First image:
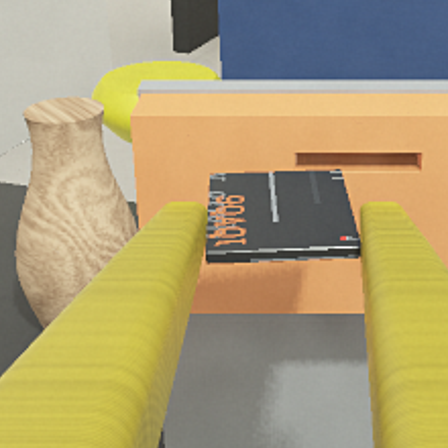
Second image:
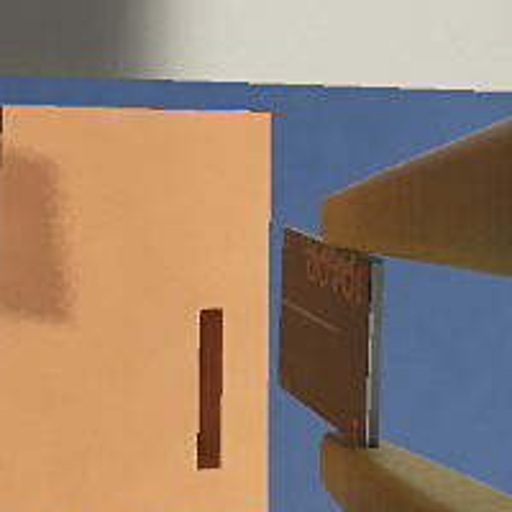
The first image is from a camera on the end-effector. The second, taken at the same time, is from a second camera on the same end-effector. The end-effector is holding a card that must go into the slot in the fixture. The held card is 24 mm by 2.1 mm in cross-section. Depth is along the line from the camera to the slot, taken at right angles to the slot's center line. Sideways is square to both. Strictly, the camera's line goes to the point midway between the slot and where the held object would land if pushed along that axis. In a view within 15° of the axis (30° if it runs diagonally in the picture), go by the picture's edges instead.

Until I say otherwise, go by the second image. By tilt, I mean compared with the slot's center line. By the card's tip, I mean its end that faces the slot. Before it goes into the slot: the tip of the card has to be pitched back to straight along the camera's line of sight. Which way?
Away from the lens

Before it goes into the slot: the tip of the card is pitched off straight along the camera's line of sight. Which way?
Toward the lens

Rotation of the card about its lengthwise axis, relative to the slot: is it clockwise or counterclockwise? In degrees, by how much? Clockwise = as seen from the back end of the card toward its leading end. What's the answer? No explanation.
0 degrees

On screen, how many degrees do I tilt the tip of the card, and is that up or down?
4°, down

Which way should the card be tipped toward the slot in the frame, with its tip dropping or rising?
dropping
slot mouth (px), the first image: (357, 162)
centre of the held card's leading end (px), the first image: (275, 176)
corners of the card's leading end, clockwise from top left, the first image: (209, 173), (341, 168), (340, 179), (210, 183)
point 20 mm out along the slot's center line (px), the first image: (361, 204)
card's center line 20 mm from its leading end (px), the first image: (280, 222)
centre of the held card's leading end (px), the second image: (286, 304)
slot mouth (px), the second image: (209, 388)
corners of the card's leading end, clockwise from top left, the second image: (282, 225), (295, 225), (289, 383), (276, 384)
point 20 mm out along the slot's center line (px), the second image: (247, 411)
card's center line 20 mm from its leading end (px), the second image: (337, 333)
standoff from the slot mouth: 20.5 mm
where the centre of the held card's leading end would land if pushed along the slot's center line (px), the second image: (244, 291)
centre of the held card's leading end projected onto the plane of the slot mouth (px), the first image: (280, 136)
